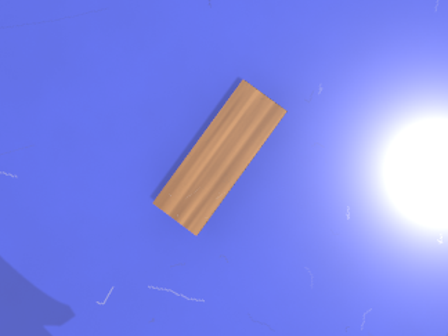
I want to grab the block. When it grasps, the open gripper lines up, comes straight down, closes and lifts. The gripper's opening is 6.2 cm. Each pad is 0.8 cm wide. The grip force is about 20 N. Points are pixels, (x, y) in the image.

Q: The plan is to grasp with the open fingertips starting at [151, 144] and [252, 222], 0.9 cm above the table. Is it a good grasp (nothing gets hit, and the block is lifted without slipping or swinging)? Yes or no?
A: Yes
